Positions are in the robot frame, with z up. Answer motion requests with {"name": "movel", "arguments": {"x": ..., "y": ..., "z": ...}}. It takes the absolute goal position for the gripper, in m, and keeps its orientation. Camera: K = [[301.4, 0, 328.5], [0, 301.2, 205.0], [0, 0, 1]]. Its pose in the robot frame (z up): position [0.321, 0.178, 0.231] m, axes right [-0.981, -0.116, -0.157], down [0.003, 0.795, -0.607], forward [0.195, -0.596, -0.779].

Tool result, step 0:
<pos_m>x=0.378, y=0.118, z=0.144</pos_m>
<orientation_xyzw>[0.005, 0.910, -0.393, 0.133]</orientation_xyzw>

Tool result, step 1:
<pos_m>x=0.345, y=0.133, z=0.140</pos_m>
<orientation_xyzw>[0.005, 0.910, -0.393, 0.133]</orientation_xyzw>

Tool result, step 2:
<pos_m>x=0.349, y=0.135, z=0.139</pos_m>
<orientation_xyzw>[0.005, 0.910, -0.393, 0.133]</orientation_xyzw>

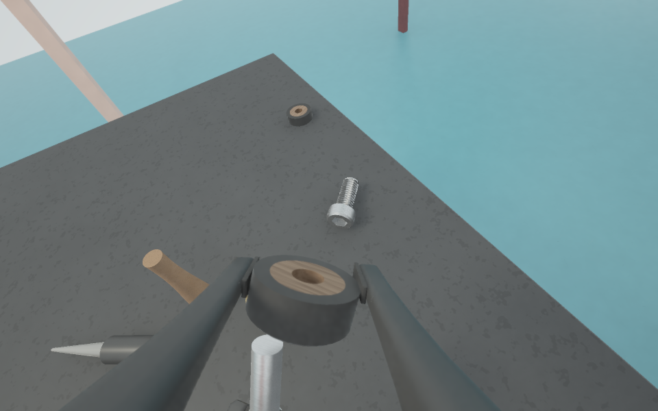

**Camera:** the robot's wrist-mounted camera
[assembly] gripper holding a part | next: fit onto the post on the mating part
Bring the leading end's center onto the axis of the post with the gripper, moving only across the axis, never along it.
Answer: {"name": "movel", "arguments": {"x": 0.358, "y": 0.135, "z": 0.141}}
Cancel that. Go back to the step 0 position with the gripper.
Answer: {"name": "movel", "arguments": {"x": 0.378, "y": 0.118, "z": 0.144}}
